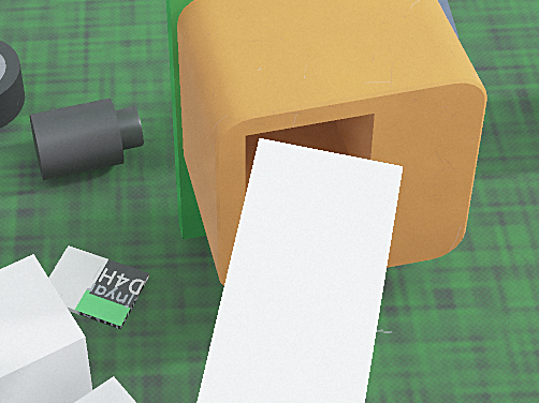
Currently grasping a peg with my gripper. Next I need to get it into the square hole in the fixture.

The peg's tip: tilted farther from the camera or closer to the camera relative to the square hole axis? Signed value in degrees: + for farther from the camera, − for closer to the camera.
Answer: -4
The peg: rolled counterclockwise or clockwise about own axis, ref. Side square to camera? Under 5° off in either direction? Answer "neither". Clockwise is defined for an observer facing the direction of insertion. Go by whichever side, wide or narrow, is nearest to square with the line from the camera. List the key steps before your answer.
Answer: Across its tip, its midline runs from [256, 174] to [394, 202]
Square to the camera, that would run from [256, 173] to [394, 203]
So it's rolled about 1° counterclockwise
Answer: neither
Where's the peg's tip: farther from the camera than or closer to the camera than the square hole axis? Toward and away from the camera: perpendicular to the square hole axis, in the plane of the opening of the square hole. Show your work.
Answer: Tip at [324, 188], square hole at [308, 168]
Gap along the axis ≈ 22.5 mm
Pushed straight in, it lands at [302, 128]
Its miss has a component of 39.8 px closer to the camera
Scale that way ≈ 2.28 px/mm
Offset = 39.8 / 2.28 = 17.5 mm
Answer: Closer
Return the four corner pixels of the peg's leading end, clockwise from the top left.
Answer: [259, 138], [402, 166], [386, 235], [254, 207]
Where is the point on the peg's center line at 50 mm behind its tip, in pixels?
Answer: [291, 359]
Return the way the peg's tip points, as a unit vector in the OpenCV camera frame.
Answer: [0.27, -0.78, 0.57]
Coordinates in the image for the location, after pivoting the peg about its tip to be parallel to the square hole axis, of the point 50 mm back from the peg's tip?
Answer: [383, 342]
